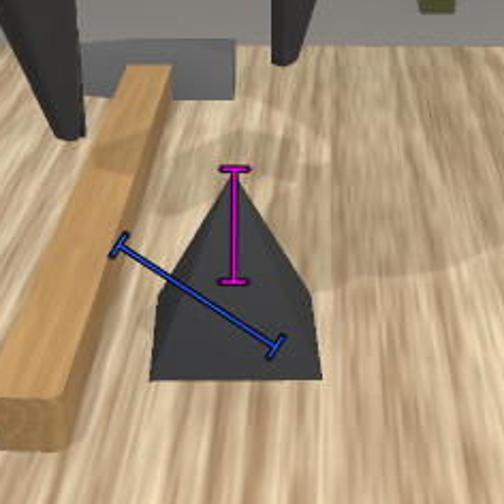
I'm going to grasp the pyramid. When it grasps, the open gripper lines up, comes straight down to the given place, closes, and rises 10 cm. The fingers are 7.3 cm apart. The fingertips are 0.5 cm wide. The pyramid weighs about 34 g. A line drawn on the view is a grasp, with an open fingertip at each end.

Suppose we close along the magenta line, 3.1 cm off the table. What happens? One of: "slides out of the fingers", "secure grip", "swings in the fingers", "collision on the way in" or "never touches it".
secure grip
